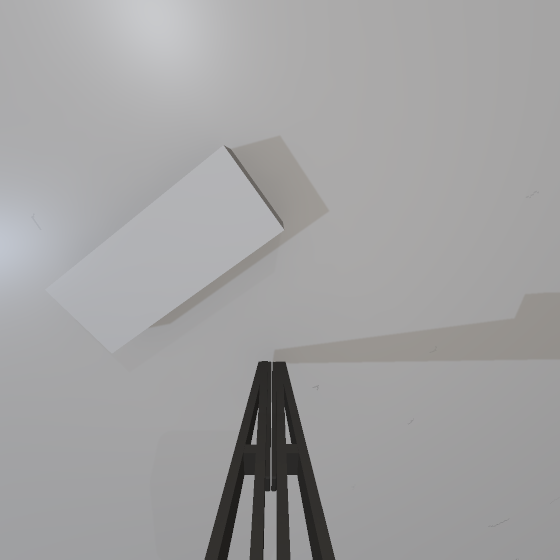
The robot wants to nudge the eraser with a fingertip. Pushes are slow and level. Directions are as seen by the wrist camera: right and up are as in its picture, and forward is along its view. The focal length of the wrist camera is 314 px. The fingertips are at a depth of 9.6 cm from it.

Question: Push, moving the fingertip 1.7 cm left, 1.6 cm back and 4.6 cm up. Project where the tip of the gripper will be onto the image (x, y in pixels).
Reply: [202, 203]

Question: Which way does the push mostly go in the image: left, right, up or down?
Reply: up

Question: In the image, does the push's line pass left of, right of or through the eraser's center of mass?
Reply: Right of it

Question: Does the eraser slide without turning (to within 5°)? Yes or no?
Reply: No
